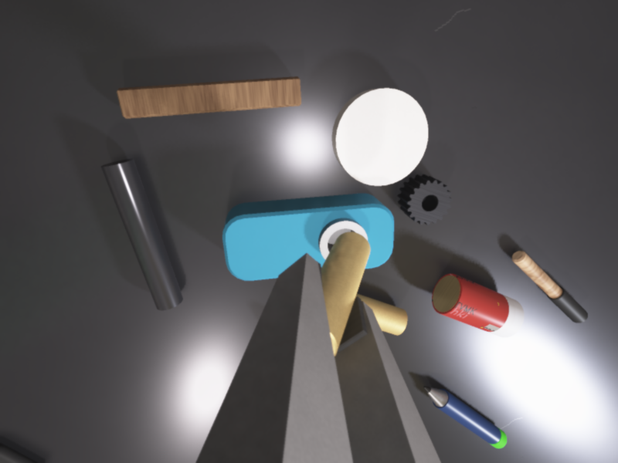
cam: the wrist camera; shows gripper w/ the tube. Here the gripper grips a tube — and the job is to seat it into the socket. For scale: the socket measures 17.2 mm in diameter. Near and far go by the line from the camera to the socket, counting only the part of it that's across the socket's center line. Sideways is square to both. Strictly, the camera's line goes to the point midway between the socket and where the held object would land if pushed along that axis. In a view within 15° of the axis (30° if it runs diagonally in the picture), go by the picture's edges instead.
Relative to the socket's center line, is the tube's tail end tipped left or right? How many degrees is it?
left, 25 deg
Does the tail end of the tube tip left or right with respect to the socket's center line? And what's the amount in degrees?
left, 25 deg
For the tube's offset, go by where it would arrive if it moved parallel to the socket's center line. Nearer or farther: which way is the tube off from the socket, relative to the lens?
Nearer
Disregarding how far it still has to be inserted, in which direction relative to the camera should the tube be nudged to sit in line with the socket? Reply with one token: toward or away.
away
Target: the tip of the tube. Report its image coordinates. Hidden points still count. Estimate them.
(352, 248)
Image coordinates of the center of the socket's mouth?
(344, 244)
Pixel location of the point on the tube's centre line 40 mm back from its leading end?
(330, 298)
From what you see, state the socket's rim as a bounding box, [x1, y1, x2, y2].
[327, 228, 360, 259]
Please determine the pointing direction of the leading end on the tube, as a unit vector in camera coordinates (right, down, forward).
[0.30, -0.43, 0.85]
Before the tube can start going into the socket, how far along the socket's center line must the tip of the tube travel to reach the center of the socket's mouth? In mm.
15.8 mm
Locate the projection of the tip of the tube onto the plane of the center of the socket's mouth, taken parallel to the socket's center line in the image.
(344, 235)
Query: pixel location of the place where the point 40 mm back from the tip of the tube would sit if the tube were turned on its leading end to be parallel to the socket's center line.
(378, 291)
